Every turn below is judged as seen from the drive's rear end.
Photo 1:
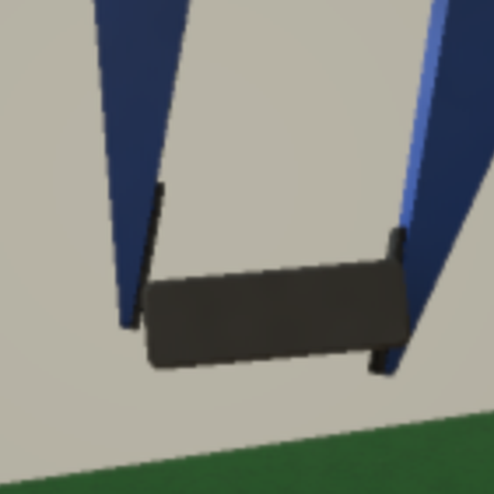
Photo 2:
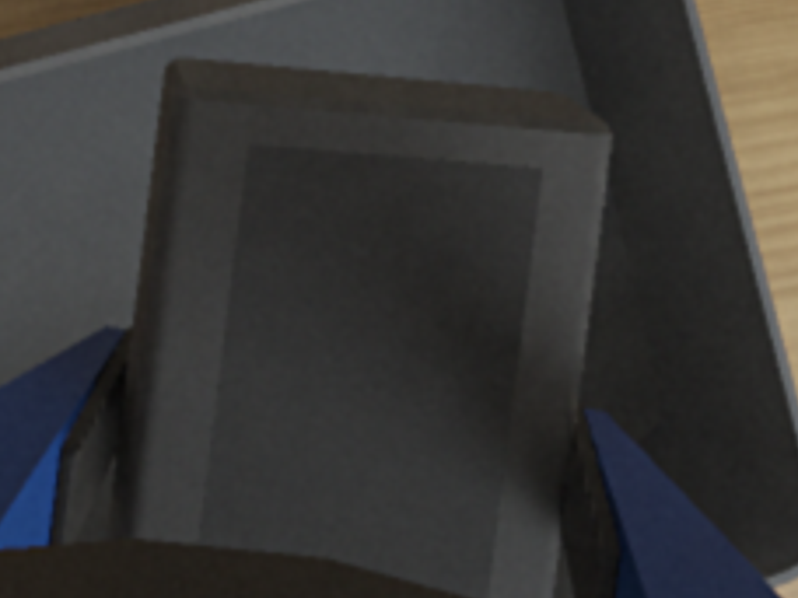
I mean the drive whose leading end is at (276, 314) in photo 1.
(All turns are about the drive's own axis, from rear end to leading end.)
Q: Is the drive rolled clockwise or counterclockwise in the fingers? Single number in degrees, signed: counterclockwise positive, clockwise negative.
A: -15.4
